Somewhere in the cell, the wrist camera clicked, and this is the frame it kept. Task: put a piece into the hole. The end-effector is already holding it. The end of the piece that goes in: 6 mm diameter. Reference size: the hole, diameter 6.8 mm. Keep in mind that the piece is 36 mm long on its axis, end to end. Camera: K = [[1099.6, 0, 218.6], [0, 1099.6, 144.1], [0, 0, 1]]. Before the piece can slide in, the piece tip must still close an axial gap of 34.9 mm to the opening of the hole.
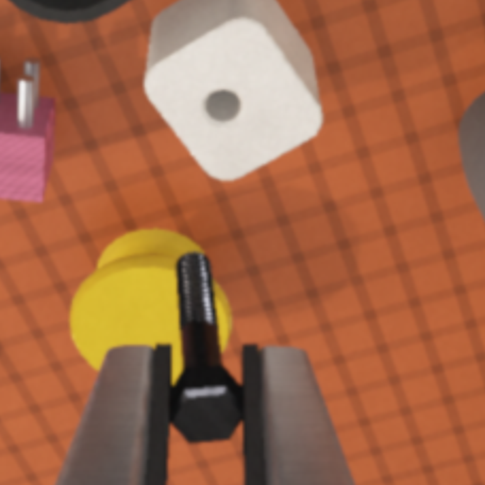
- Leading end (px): (193, 265)
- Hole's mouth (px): (223, 108)
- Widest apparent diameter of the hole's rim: 37 px
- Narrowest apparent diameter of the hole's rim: 32 px
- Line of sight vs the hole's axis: 28°
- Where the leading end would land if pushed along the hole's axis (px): (196, 155)

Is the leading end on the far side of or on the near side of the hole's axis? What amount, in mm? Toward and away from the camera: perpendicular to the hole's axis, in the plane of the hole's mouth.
10.2 mm to the far side

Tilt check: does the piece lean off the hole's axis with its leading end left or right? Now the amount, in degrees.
4° left

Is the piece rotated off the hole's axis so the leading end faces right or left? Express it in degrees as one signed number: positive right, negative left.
-4

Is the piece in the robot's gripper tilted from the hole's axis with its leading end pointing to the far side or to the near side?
Far side

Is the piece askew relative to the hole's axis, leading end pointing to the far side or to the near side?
Far side
